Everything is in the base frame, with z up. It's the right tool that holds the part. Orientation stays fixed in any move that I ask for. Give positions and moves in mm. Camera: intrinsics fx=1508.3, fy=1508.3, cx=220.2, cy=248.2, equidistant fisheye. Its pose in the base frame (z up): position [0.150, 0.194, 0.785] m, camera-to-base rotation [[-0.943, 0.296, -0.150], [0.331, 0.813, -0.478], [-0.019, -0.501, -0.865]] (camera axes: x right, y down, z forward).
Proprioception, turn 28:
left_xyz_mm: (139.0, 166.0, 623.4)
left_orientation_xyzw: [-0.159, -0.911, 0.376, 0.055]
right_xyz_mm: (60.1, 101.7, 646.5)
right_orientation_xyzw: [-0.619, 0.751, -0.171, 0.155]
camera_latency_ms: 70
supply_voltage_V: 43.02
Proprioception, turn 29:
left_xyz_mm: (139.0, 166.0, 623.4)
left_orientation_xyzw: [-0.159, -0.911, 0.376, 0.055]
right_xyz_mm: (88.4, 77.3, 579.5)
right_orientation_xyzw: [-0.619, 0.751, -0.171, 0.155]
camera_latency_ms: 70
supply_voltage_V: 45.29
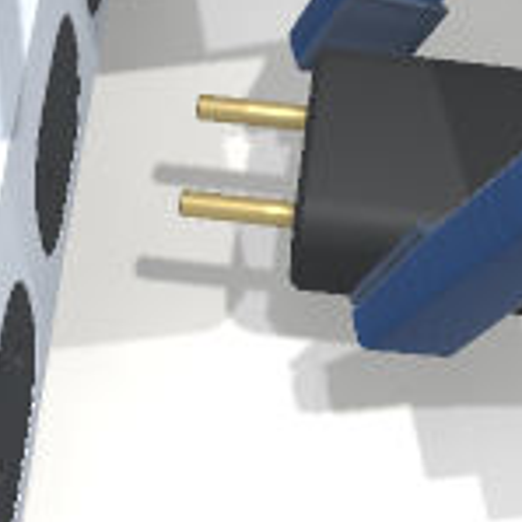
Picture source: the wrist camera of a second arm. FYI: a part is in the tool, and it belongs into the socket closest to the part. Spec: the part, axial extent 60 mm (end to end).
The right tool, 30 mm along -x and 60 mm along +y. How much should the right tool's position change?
(-30.0, 60.0, 0.0)

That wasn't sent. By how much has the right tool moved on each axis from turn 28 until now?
(28.3, -24.4, -67.0)

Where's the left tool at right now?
(139.0, 166.0, 623.4)
